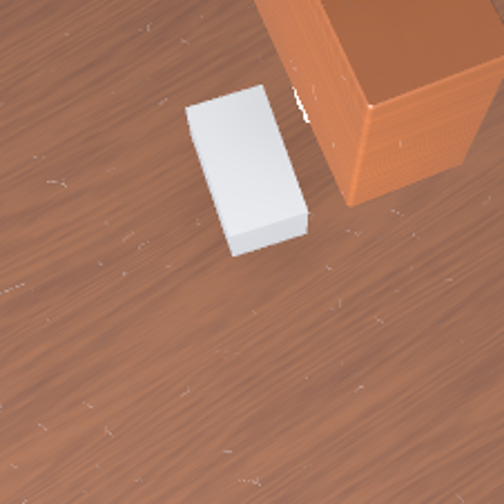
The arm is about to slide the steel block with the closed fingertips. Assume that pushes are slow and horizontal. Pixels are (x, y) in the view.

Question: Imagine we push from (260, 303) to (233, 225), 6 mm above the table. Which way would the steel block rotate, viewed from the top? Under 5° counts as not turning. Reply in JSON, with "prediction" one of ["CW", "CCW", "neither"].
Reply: {"prediction": "CW"}
